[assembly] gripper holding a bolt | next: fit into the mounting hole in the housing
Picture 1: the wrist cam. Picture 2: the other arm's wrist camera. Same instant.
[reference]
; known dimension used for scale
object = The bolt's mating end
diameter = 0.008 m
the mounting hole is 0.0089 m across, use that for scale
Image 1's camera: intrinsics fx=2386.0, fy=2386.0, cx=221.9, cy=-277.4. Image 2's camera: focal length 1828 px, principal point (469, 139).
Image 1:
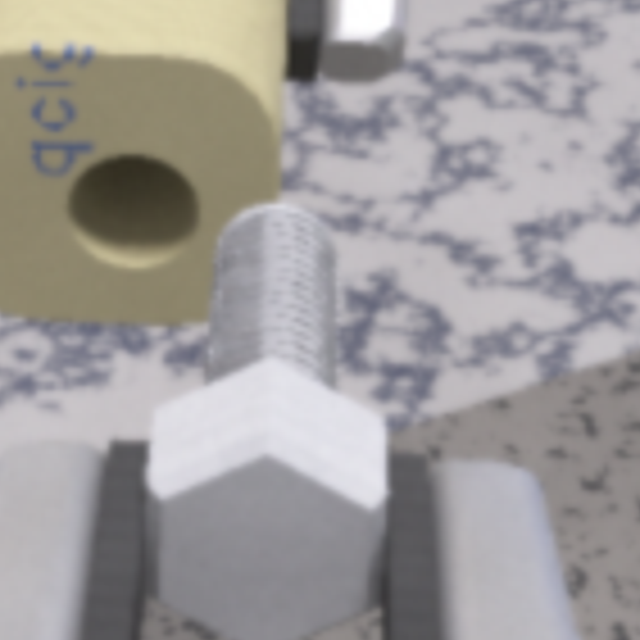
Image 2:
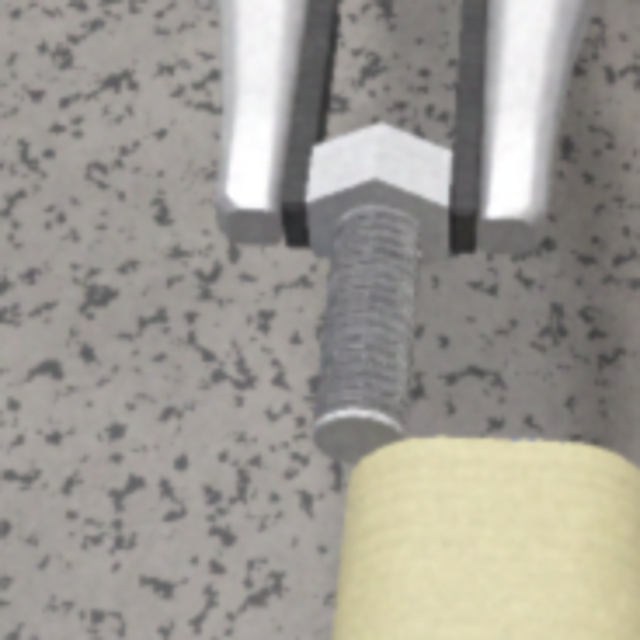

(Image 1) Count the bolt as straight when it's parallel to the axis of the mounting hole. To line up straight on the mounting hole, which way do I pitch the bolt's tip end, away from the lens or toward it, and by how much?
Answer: Toward the lens, 4°

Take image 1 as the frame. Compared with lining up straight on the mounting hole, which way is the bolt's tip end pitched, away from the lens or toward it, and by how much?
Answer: Away from the lens, 4°

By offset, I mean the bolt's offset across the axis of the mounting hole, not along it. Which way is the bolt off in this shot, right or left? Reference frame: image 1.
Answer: It's off to the right.

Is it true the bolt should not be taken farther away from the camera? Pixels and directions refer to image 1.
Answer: No

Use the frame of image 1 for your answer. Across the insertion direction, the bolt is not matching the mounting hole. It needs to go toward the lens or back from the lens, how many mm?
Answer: Back from the lens, 2.3 mm.

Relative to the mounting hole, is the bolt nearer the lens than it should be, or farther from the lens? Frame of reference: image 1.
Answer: Nearer
